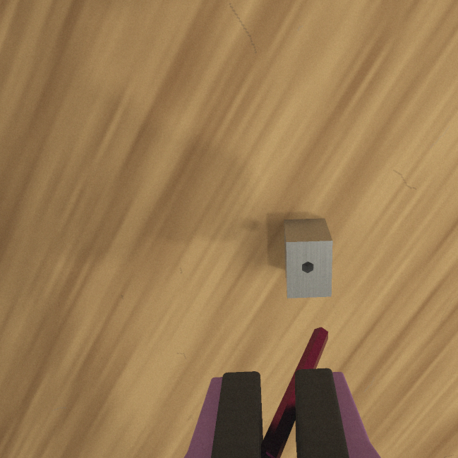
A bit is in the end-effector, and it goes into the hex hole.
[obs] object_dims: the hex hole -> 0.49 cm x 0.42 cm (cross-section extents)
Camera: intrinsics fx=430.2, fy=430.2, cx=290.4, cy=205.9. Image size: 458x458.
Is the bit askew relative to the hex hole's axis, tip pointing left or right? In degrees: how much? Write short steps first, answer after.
Tip at [321, 333]
30 mm back along its center line: [286, 414]
If it were straight, that would be at [337, 417]
The difference has a component of 49.8 px left
At about 4.59 px/mm, that's 49.8 / 4.59 = 10.8 mm
Its tail end leans asin(10.8 / 30) = 21° that way, so its tip points right
Final answer: Right, 21°

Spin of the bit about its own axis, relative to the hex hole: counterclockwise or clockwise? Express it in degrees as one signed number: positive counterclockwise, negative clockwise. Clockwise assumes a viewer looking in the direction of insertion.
0
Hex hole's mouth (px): [307, 267]
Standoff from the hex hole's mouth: 39.8 mm
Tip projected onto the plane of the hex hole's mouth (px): [309, 267]
